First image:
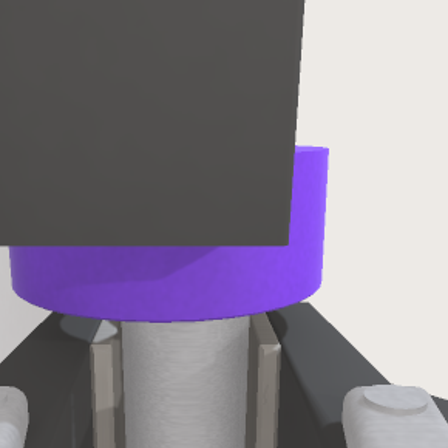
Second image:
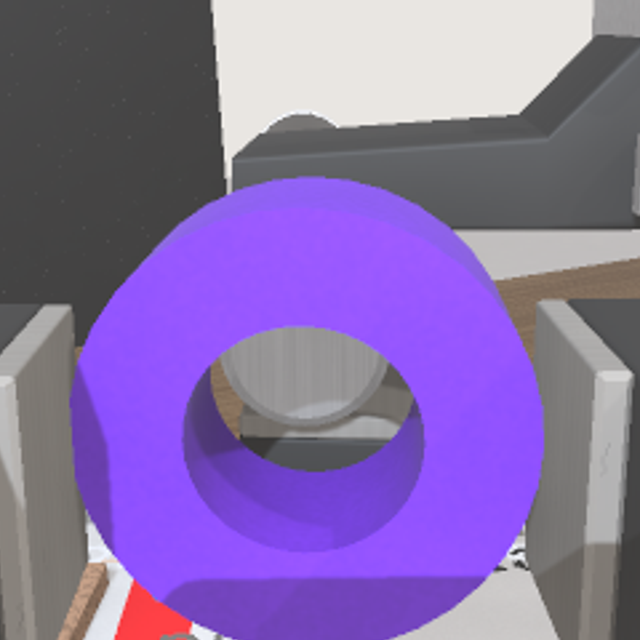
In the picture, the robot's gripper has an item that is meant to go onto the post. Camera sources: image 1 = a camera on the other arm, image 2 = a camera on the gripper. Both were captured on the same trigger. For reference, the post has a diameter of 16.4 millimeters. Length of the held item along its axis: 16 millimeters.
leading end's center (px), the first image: (167,277)
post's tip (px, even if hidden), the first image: (185,287)
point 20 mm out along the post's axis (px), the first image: (185,123)
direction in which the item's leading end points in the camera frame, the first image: [0.01, 0.97, 0.26]
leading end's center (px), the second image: (312,376)
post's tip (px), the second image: (304,349)
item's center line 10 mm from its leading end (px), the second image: (306,416)
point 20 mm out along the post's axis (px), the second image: (305,429)
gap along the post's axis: 1.6 mm
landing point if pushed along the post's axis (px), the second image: (312,371)
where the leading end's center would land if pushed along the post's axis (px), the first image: (167,289)

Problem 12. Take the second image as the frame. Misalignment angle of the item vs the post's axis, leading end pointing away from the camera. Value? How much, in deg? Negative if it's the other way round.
0

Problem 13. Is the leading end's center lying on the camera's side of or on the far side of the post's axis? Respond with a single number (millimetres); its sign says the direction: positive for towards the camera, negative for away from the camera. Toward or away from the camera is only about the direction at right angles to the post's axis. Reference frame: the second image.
-2.2

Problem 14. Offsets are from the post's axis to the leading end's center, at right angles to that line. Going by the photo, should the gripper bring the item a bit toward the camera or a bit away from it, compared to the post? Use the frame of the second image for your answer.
A bit toward the camera, 2.2 mm.

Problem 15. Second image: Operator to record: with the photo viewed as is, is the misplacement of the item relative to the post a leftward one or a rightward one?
Rightward

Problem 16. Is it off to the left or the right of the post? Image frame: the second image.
right

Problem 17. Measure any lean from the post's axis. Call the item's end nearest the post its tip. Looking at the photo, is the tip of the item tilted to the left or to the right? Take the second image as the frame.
To the right.

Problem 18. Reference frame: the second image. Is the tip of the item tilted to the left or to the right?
The tip is tilted to the right.
